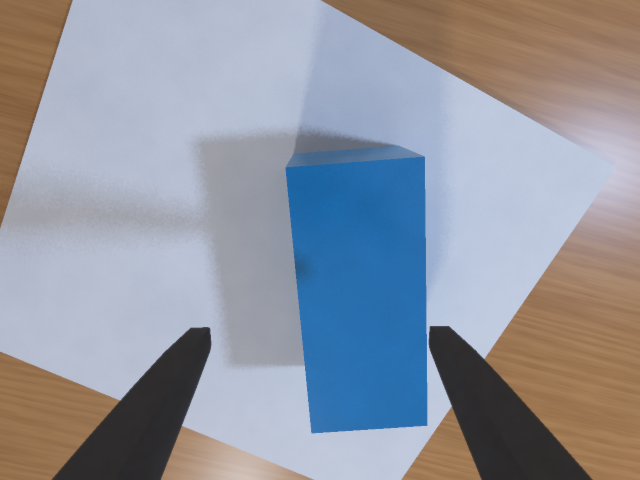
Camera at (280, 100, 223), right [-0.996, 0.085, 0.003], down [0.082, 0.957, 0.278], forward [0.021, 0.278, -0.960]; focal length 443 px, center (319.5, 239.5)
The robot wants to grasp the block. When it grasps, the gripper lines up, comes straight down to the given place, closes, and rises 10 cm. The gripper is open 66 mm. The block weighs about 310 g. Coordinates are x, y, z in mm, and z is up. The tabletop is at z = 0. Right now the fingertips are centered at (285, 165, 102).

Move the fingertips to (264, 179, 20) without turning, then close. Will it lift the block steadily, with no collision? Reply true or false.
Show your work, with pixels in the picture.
Open fingertips: (297, 277) and (432, 276)
Their height above the table: 20 mm
Way in: clear.
The fingers overlap it by 35 mm from their tips.
Width at the pads: 52 mm
Once gripped, the pads press on it head-on.
Weight: about 310 g
Center of mass: (357, 282), 2 mm horizontally from the middle of where it's gripped
The pads can hold that.
Answer: true

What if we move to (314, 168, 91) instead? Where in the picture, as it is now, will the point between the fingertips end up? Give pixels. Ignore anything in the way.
(235, 334)

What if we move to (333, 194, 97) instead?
(184, 417)

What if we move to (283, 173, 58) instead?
(326, 299)

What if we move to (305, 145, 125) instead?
(230, 311)
